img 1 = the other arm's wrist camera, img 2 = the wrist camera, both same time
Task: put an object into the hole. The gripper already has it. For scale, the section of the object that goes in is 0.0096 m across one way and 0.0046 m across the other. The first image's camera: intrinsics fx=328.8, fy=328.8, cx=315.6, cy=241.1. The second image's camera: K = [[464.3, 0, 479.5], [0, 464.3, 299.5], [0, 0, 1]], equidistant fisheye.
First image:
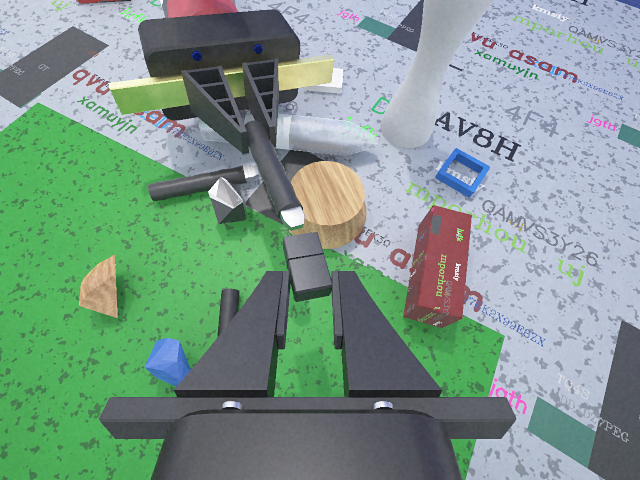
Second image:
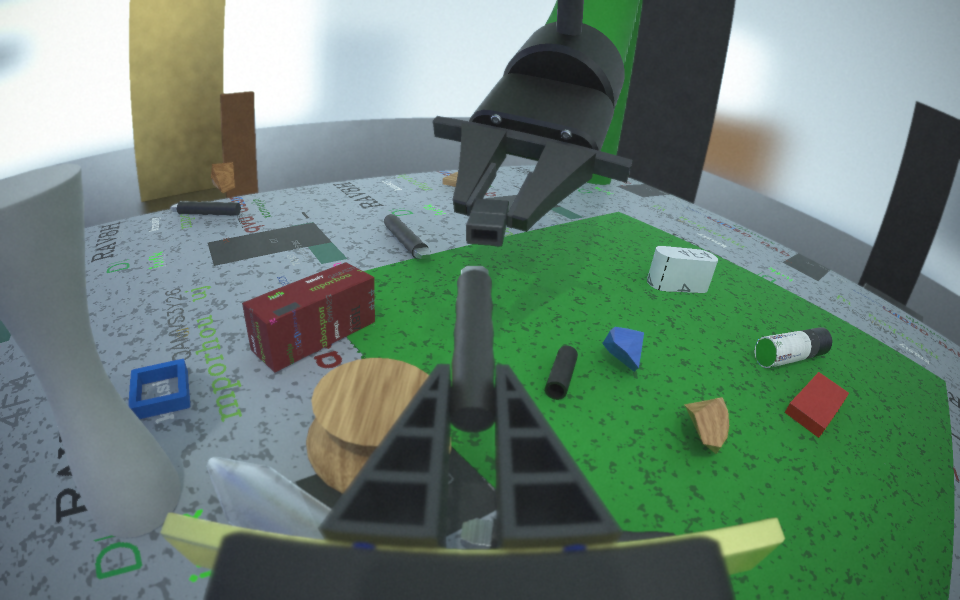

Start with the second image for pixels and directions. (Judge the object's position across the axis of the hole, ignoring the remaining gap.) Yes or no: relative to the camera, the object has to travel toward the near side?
Yes
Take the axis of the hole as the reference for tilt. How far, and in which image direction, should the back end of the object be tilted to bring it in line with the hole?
8° to the left
